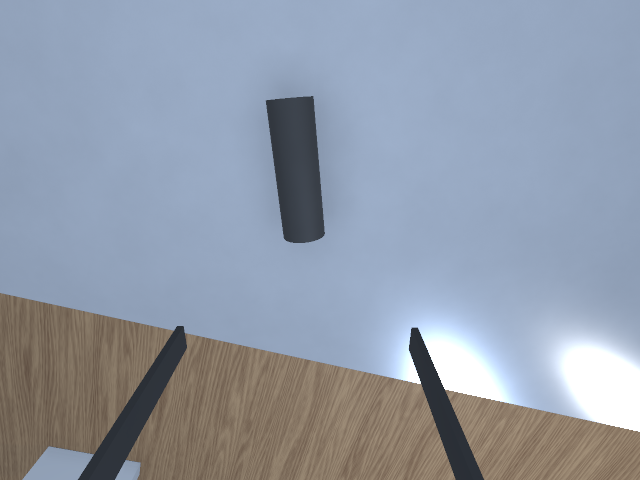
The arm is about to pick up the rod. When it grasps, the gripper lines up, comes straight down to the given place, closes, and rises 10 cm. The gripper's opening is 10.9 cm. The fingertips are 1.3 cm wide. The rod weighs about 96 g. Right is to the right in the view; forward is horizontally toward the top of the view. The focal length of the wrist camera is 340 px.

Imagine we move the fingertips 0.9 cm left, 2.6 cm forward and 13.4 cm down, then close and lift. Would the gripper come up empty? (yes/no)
no
